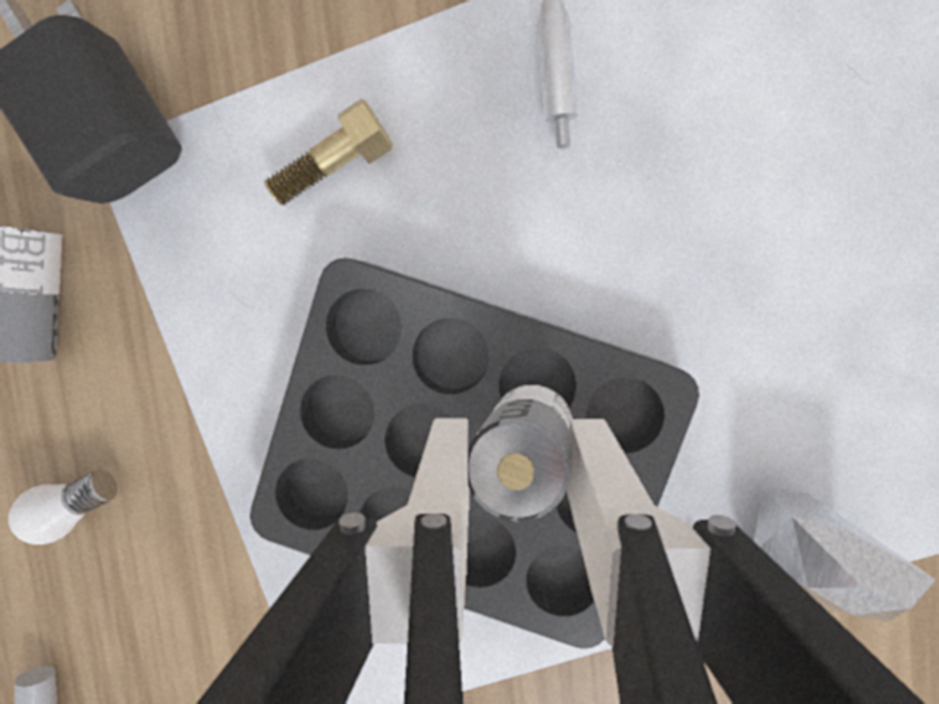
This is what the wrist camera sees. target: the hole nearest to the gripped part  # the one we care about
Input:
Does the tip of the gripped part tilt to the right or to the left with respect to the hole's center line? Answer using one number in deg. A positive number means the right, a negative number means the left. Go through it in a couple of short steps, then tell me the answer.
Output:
Tip at (532, 424)
50 mm back along its center line: (515, 470)
If it were straight, that would be at (543, 471)
The difference has a component of 27.2 px to the left
At about 4.11 px/mm, that's 27.2 / 4.11 = 6.6 mm
Its rear end leans asin(6.6 / 50) = 8° that way, so its tip points to the right
=> 8
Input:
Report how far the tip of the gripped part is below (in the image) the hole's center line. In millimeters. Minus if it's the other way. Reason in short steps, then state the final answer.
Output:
Tip at (532, 424), hole at (537, 386)
Gap along the axis ≈ 19.8 mm
Pushed straight in, it lands at (529, 411)
Its miss has a component of 25.8 px toward the bottom of the picture
Scale that way ≈ 2.73 px/mm
Offset = 25.8 / 2.73 = 9.5 mm
=> 9.5
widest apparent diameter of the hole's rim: 78 px
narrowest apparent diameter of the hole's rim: 76 px
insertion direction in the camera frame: [0.06, -0.11, 0.99]
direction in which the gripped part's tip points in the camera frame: [0.19, -0.11, 0.98]
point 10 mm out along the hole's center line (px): (539, 390)
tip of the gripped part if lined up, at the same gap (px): (541, 396)
